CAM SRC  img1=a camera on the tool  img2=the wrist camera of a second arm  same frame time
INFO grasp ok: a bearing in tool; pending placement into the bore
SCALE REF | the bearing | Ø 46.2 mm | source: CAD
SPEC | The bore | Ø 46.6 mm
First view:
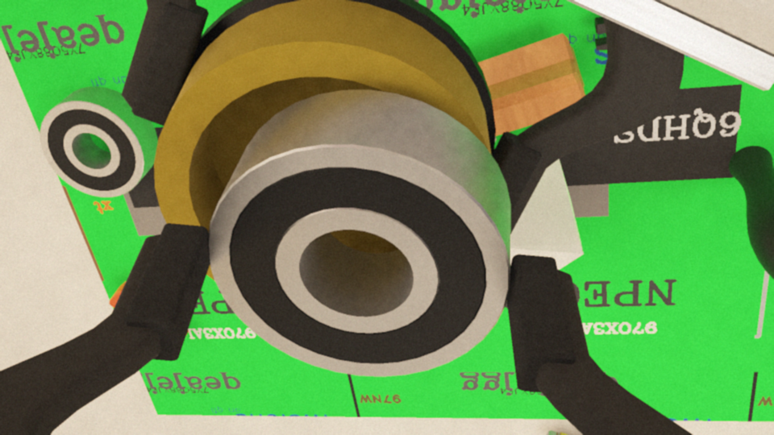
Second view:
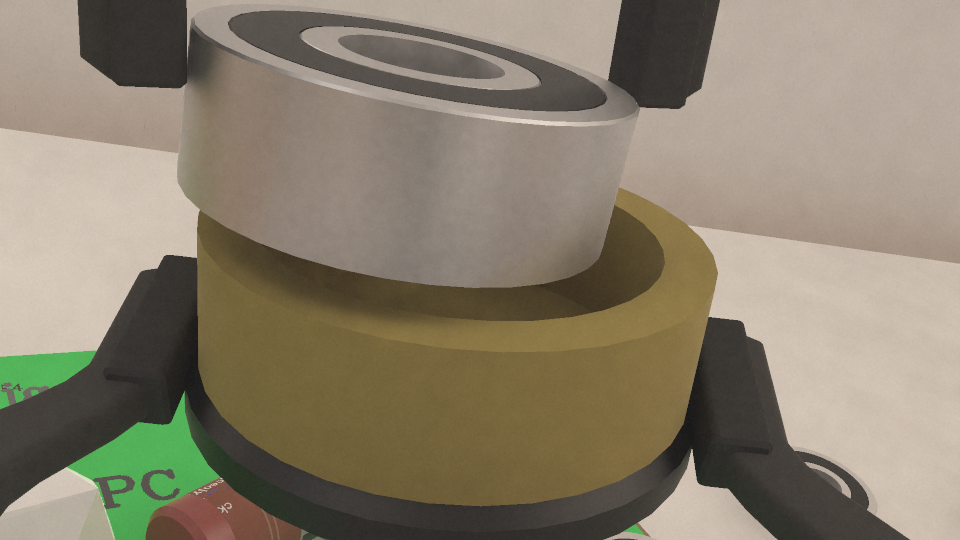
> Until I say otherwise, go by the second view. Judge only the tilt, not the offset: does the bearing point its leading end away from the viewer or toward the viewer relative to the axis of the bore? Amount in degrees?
2° toward
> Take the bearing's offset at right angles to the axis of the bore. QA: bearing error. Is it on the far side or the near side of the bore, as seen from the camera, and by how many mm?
Near side, 3.0 mm
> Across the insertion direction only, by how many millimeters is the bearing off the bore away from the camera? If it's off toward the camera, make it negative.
-3.0 mm
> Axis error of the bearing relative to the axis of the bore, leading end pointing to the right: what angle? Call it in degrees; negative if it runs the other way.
-5
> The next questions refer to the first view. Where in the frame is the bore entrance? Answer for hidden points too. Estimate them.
(324, 199)
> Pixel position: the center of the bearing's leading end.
(371, 213)
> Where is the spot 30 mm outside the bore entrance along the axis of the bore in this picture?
(305, 324)
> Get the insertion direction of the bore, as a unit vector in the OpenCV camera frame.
[0.03, -0.61, 0.79]
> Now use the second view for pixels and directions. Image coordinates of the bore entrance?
(461, 226)
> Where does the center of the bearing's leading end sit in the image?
(396, 197)
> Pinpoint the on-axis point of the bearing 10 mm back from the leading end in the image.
(412, 108)
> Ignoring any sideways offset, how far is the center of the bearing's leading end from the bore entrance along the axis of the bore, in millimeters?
3.8 mm
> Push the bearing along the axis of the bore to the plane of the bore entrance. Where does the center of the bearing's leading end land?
(394, 229)
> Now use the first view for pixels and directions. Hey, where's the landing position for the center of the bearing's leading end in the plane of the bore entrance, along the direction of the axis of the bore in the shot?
(372, 199)
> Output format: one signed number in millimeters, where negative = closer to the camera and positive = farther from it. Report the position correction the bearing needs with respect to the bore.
1.1
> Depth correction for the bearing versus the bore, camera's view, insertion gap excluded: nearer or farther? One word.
farther
